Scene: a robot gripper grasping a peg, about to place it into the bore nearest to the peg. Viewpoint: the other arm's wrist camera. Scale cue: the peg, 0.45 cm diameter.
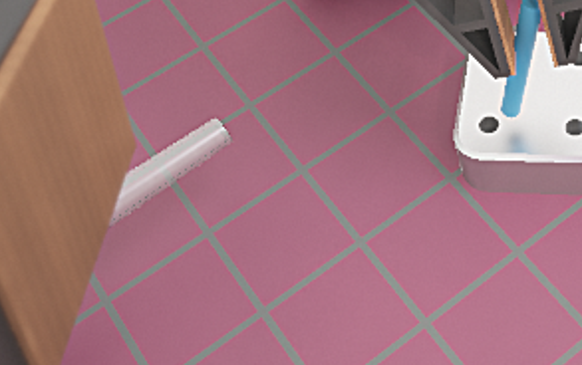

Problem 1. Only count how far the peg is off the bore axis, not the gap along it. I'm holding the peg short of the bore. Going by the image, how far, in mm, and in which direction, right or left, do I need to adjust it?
5 mm, left
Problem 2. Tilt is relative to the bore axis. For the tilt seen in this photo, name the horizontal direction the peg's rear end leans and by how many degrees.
Right, 11°
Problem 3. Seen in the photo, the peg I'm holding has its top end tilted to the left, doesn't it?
No
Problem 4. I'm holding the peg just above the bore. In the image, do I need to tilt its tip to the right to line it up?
Yes
